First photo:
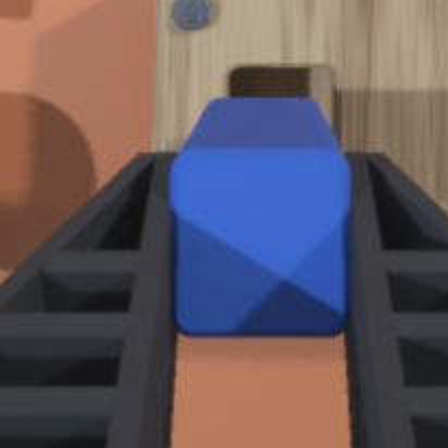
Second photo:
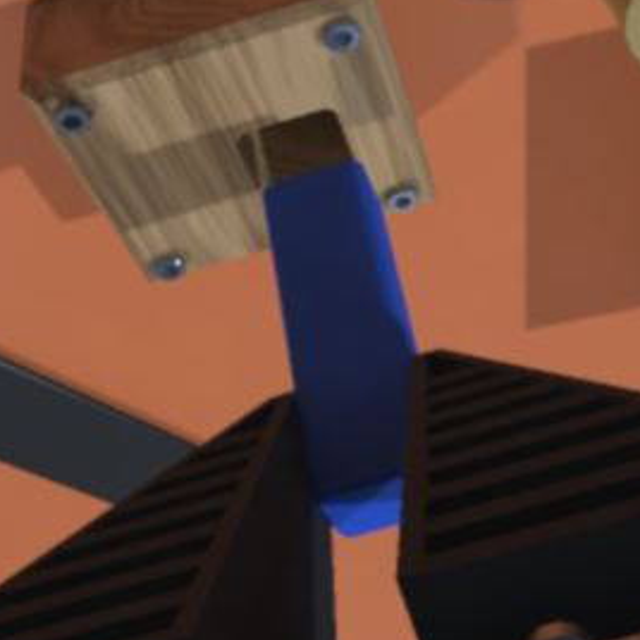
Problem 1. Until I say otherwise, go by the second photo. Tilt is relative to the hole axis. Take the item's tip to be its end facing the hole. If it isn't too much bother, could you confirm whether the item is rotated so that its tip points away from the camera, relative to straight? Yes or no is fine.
No
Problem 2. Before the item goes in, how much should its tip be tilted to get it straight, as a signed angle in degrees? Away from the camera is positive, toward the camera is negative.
+5.1°
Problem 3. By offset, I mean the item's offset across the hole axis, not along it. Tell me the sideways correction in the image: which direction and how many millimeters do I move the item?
Left, 2 mm
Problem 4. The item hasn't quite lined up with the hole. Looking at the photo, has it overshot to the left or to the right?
It has overshot to the right.
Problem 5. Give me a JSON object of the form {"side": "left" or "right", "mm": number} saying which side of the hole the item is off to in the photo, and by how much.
{"side": "right", "mm": 2}
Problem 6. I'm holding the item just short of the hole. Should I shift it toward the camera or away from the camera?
I should shift it away from the camera.
